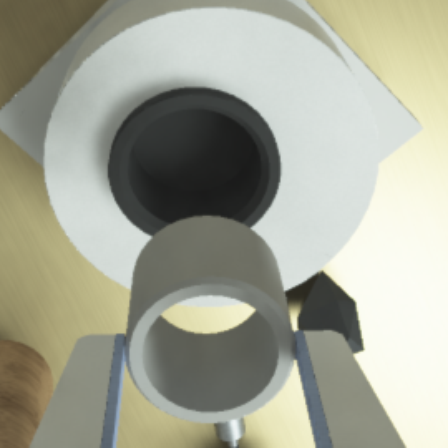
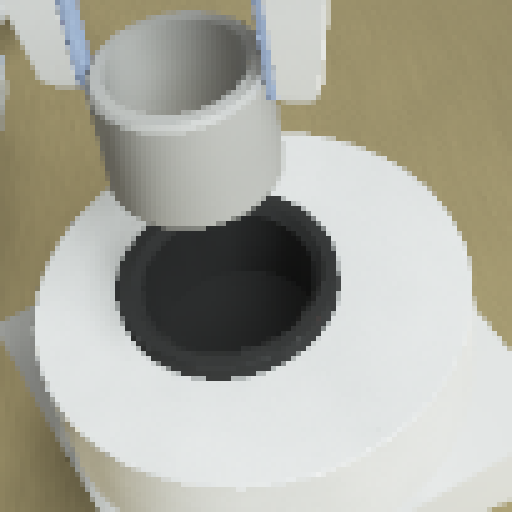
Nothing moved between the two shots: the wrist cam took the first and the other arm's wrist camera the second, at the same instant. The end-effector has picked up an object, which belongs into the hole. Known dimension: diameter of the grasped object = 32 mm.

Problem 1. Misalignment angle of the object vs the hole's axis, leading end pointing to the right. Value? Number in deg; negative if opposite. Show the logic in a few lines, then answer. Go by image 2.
Leading end at (196,164)
20 mm back along its center line: (179,81)
If it were straight, that would be at (177,86)
The difference has a component of 3.1 px to the right
At about 5.85 px/mm, that's 3.1 / 5.85 = 0.5 mm
Its tail end leans asin(0.5 / 20) = 1° that way, so its leading end points to the left
=> -1

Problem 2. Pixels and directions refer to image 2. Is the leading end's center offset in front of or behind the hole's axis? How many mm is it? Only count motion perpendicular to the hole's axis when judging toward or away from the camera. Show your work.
Image 2: leading end at (196,164), hole at (226,274)
Image 1: leading end at (206,282), hole at (194,173)
Let g be the gap along the axis, d the offset away from image 2's camera, and s the offset to the right in image 2
s ≈ -0.6 mm
In image 2 it looks 20.5 mm out along the axis: 0.63 g + 0.78 d = 20.5
In image 1 it looks 23.3 mm out along the axis: 0.48 g - 0.81 d - 0.34 s = 23.3
Solving: g = 39.1 mm, d = -5.3 mm
=> 5.3 mm in front

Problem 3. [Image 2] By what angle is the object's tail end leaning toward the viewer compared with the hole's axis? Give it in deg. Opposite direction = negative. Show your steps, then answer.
Leading end at (196,164)
20 mm back along its center line: (179,81)
If it were straight, that would be at (177,86)
The difference has a component of 5.1 px away from the viewer
At about 4.03 px/mm, that's 5.1 / 4.03 = 1.3 mm
Its tail end leans asin(1.3 / 20) = 4° that way, so its leading end points toward the viewer
=> -4

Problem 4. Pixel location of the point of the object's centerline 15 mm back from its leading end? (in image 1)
(208,326)

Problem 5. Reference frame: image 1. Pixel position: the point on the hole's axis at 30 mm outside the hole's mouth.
(197,238)

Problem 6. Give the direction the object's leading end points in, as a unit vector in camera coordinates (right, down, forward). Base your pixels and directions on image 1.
[0.00, -0.27, 0.96]

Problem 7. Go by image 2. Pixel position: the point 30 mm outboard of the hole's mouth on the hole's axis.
(202,176)

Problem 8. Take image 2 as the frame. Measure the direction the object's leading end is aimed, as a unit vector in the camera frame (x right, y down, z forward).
[0.20, 0.61, 0.77]

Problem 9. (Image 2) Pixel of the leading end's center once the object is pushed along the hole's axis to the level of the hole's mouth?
(227,295)

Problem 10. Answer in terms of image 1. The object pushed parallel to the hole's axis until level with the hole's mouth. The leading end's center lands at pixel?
(201,190)
